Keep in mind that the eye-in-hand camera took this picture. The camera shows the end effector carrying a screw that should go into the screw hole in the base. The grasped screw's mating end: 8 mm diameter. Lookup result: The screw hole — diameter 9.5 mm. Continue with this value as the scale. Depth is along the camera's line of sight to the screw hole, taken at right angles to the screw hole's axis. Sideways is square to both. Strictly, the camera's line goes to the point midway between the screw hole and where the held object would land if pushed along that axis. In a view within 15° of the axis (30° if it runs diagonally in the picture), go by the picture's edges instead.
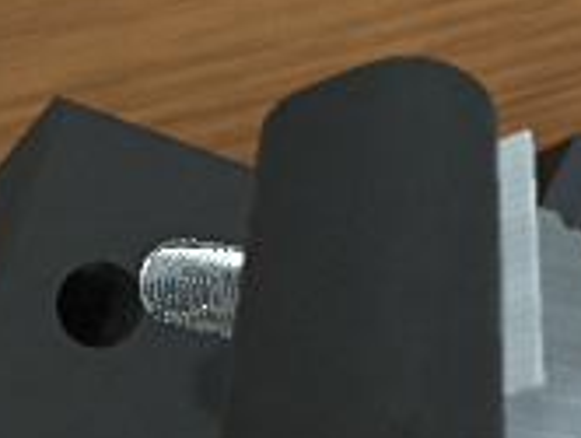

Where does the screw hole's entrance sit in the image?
(100, 304)
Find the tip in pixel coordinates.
(174, 280)
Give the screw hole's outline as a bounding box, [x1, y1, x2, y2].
[56, 261, 143, 348]
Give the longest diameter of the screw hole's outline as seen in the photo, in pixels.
88 px
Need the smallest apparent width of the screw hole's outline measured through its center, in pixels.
86 px
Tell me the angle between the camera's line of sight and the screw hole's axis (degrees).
16°
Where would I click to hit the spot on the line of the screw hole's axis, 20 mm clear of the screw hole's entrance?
(148, 273)
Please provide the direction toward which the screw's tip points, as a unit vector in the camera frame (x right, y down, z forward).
[-0.63, 0.05, 0.77]
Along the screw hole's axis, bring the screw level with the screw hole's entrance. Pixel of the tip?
(106, 320)
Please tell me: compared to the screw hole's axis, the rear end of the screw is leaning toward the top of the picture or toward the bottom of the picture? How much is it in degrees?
down, 19°
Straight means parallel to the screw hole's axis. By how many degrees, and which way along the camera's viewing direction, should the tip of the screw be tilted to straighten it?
4° away from the camera
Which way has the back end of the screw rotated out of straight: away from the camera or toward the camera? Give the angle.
Away from the camera, 4°
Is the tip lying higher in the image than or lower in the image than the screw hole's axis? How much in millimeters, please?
lower, 1.9 mm
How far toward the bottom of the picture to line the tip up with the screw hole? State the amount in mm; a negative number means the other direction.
-1.9
